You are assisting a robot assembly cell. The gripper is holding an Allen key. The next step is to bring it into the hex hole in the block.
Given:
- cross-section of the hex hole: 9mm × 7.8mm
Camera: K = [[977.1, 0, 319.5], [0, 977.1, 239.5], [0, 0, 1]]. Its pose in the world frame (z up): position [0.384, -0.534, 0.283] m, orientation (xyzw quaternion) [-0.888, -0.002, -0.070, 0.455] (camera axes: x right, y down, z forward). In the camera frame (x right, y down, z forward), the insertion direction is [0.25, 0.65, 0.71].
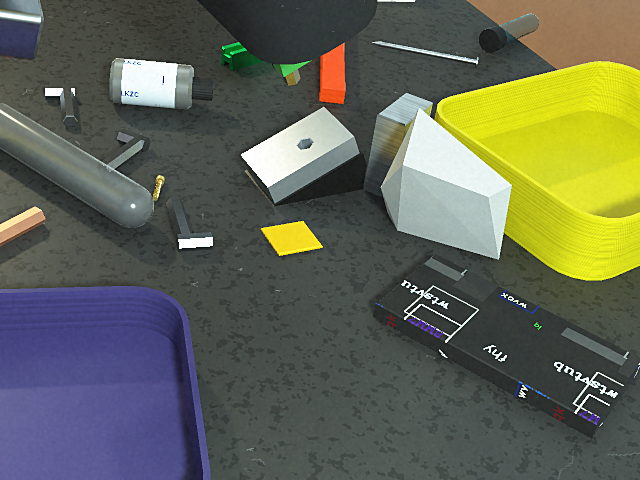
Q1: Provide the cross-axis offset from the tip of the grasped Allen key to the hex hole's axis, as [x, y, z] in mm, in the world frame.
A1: [-4.2, -1.9, -2.2]
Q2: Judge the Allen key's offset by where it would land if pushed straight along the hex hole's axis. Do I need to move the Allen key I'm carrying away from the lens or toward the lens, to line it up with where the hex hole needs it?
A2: I need to move it toward the lens.
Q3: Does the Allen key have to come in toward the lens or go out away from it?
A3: in
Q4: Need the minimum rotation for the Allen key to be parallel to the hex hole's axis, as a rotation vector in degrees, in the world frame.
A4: [-5, -3, -3]
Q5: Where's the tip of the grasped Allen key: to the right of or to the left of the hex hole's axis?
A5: Right
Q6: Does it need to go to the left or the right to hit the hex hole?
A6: left
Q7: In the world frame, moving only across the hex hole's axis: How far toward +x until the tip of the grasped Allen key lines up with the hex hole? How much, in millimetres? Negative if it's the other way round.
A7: -4.2
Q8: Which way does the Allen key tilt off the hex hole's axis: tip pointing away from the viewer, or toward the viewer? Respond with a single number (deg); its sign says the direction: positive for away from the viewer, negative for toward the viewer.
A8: +6
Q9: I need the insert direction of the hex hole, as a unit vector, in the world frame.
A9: [0.38, 0.18, -0.91]
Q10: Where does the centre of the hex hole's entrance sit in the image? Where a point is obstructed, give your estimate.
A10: (305, 143)
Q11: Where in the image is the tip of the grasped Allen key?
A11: (292, 80)
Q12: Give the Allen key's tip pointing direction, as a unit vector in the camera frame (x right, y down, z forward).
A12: [0.20, 0.59, 0.78]
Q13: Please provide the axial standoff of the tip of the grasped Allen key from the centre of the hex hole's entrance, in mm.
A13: 40.1
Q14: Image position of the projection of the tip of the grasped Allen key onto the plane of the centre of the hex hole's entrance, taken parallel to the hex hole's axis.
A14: (313, 138)
